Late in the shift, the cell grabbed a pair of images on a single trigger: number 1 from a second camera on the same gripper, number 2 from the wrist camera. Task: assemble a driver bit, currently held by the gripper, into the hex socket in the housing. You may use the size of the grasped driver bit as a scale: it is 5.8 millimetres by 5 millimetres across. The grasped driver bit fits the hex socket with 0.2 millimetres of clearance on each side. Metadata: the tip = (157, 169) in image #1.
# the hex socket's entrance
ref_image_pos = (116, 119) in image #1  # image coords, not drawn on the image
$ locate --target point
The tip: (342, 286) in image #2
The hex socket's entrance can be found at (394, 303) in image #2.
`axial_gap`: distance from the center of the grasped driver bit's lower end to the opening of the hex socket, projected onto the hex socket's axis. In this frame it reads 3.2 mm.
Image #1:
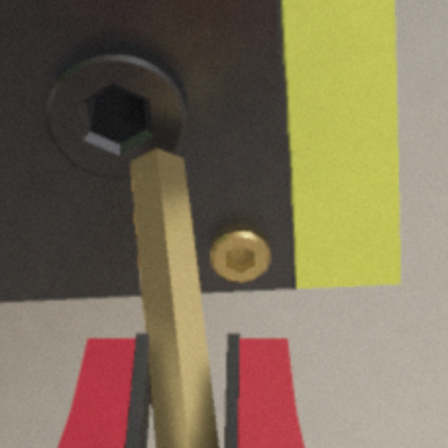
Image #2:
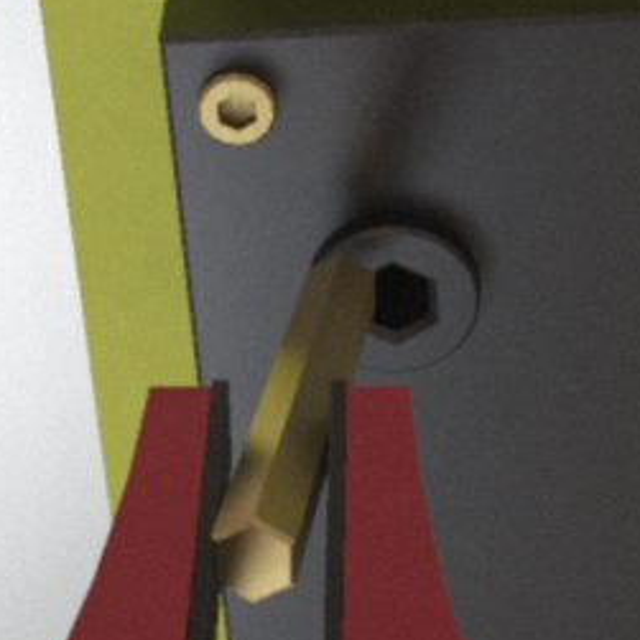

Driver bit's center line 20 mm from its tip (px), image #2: (305, 400)
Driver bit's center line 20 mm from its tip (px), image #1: (173, 318)
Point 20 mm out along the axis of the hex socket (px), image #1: (100, 230)
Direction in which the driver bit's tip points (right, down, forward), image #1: [-0.11, -0.64, 0.76]
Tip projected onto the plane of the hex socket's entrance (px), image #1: (158, 152)
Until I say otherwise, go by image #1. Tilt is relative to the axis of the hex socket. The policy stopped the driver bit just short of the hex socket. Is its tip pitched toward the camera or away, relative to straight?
Its tip is pitched toward the camera.
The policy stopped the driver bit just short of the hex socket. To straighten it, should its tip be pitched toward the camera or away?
Its tip should be pitched away from the camera.
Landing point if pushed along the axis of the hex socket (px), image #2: (342, 264)
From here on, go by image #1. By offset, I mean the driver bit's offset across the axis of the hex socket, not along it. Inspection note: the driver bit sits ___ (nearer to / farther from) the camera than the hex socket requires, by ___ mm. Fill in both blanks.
Farther from, 3.1 mm
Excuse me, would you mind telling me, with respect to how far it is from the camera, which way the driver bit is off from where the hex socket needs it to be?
Too far from the camera
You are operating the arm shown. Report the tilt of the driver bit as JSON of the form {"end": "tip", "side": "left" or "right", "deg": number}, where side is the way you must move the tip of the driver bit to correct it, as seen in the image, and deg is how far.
{"end": "tip", "side": "right", "deg": 7.7}
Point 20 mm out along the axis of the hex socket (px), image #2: (396, 460)
